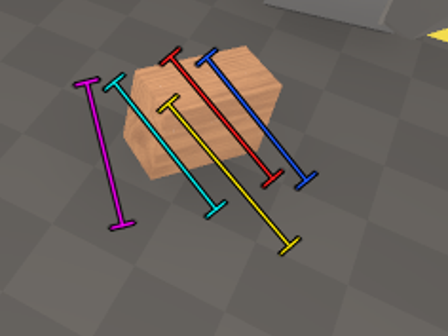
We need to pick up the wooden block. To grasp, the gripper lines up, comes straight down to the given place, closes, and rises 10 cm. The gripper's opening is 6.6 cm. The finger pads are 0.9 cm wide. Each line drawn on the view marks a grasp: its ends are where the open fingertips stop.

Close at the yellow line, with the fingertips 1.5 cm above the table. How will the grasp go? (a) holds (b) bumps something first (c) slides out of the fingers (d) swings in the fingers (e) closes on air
b
